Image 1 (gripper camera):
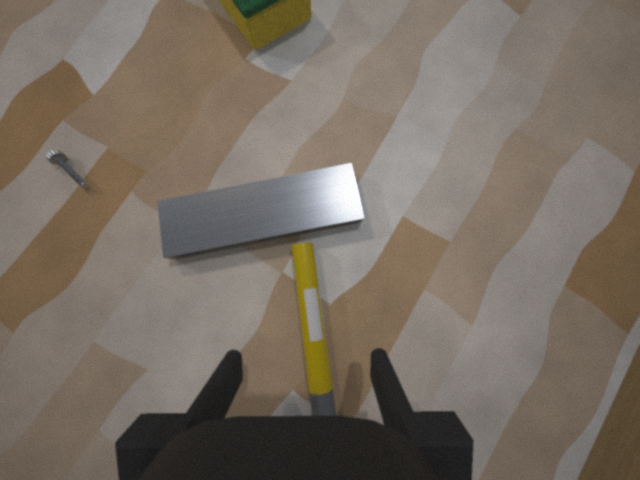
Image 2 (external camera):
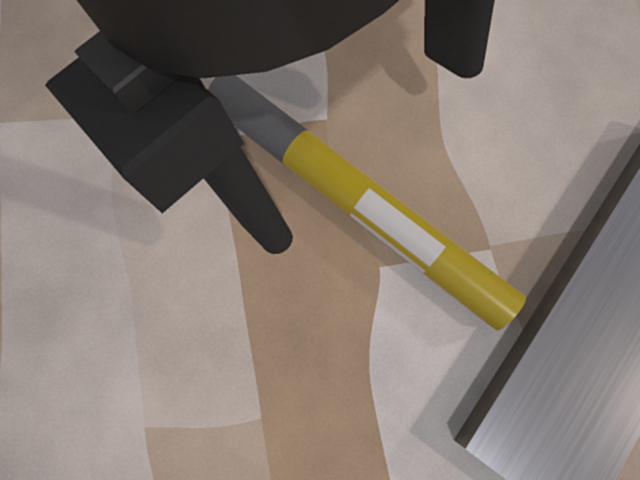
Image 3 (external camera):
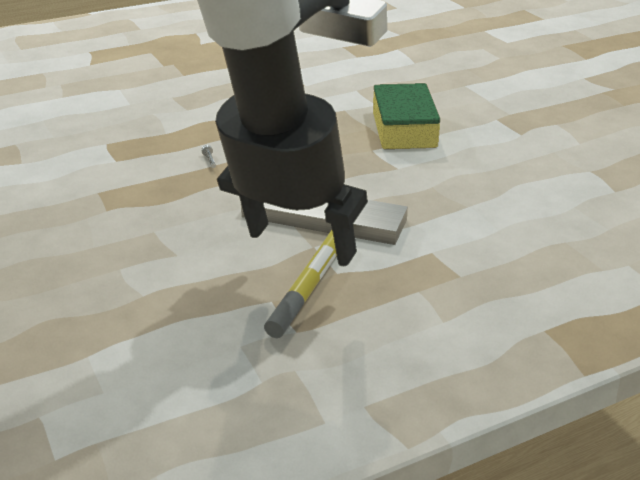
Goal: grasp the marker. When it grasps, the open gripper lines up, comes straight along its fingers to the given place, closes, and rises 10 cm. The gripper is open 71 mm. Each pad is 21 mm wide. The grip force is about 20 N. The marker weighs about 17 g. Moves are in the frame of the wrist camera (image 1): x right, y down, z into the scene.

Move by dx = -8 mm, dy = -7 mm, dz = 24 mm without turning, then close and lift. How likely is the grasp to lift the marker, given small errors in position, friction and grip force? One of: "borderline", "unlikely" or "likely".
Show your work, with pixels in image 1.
Open fingertips: (241, 339) and (350, 338)
Their height above the table: 22 mm
Way in: clear.
Between the pads: nothing. They close 3 mm short of it.
Answer: unlikely
